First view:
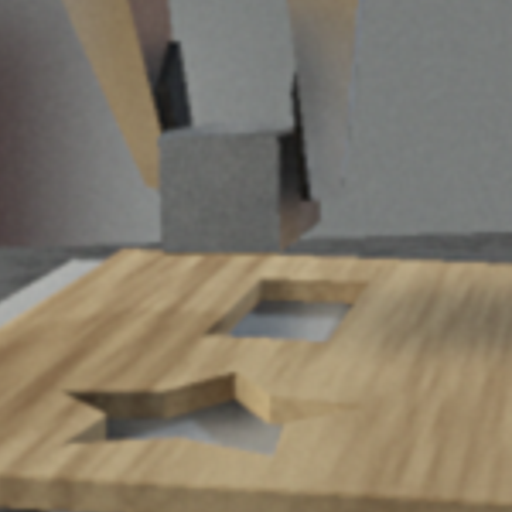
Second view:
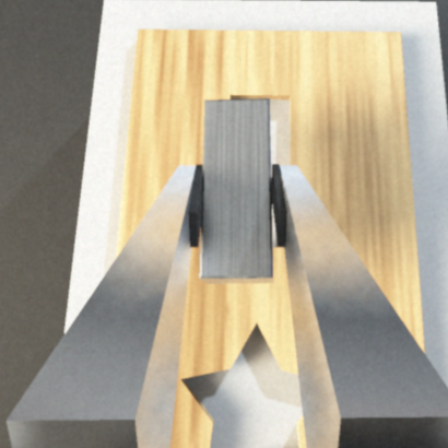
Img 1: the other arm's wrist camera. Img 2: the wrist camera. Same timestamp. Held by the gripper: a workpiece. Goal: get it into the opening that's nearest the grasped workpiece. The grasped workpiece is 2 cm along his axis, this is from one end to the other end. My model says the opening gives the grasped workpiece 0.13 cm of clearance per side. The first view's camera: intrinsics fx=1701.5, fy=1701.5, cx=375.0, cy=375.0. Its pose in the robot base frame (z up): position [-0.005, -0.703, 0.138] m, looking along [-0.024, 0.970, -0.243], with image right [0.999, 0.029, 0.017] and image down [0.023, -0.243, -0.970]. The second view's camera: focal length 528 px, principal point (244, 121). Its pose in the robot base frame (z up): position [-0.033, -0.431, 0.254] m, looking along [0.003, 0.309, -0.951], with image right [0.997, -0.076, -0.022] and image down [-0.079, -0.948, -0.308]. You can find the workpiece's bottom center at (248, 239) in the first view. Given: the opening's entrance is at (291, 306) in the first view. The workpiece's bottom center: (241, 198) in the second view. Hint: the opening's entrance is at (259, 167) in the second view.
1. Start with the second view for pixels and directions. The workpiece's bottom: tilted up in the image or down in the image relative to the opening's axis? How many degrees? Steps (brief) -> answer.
Bottom at (241, 198)
20 mm back along its center line: (236, 182)
If it were straight, that would be at (238, 186)
The difference has a component of 4.0 px up in the image
At about 3.51 px/mm, that's 4.0 / 3.51 = 1.1 mm
Its top leans asin(1.1 / 20) = 3° that way, so its bottom points down in the image
Answer: down, 3°

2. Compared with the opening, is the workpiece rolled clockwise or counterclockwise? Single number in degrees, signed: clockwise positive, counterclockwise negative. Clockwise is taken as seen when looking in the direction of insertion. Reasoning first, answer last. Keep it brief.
Across its bottom, its midline runs from (212, 199) to (269, 198)
Matched to the opening, that would run from (212, 198) to (269, 198)
So it's rolled about 2° counterclockwise
Answer: -2

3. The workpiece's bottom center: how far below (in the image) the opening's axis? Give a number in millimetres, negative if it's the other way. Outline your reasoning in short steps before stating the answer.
Bottom at (241, 198), opening at (259, 167)
Gap along the axis ≈ 14.9 mm
Pushed straight in, it lands at (242, 205)
Its miss has a component of 38.2 px down in the image
Scale that way ≈ 2.85 px/mm
Offset = 38.2 / 2.85 = 13.4 mm
Answer: +13.4

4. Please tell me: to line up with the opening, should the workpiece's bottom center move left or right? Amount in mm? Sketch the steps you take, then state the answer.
Bottom at (241, 198), opening at (259, 167)
Gap along the axis ≈ 14.9 mm
Pushed straight in, it lands at (242, 205)
Its miss has a component of 17.0 px left
Scale that way ≈ 2.88 px/mm
Offset = 17.0 / 2.88 = 5.9 mm
Answer: right, 5.9 mm

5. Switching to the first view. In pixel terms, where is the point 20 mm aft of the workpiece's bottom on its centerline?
(245, 126)

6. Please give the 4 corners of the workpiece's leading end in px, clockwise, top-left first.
(166, 255), (224, 225), (317, 225), (276, 255)

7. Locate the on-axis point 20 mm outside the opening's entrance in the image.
(292, 201)

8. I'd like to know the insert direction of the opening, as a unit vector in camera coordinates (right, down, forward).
[-0.02, 0.97, 0.24]

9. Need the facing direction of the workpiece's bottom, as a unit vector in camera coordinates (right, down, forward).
[0.01, 0.98, 0.19]

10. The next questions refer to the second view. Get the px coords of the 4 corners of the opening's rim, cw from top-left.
(230, 94), (290, 95), (291, 247), (224, 246)

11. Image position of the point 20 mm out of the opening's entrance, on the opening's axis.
(259, 153)

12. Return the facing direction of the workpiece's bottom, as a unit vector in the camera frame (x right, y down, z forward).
[0.06, 0.36, 0.93]

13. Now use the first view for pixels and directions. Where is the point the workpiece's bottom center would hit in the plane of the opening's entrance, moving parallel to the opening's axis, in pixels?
(248, 320)

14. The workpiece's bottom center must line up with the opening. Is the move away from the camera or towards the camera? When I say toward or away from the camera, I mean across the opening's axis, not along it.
away
